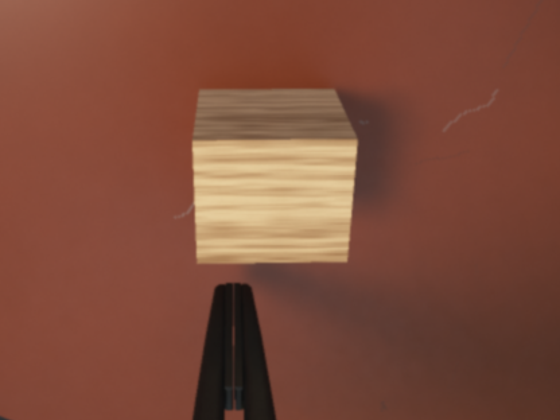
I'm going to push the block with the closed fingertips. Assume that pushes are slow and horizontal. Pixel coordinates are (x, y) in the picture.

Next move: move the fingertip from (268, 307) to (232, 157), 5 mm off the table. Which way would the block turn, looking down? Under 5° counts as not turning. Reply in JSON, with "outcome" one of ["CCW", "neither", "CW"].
{"outcome": "CW"}
